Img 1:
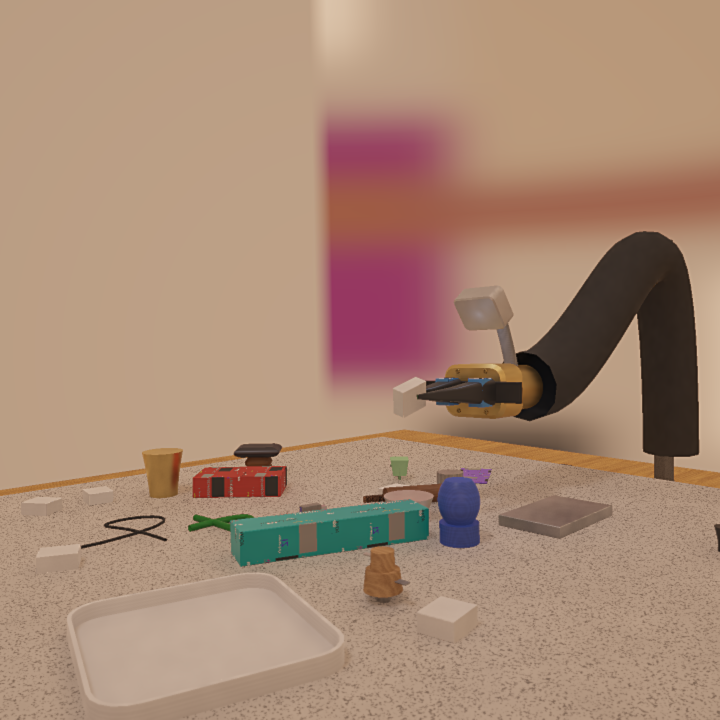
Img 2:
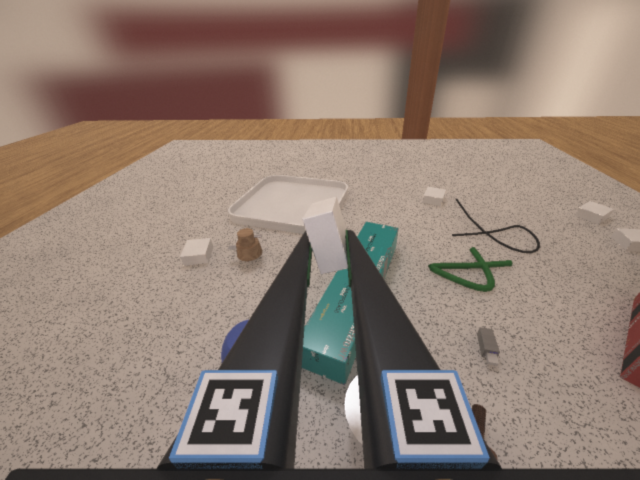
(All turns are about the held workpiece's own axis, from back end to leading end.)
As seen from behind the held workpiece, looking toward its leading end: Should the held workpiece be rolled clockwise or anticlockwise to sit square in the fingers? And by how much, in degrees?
17° clockwise
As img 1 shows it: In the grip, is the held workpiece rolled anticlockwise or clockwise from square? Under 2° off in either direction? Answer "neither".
Clockwise
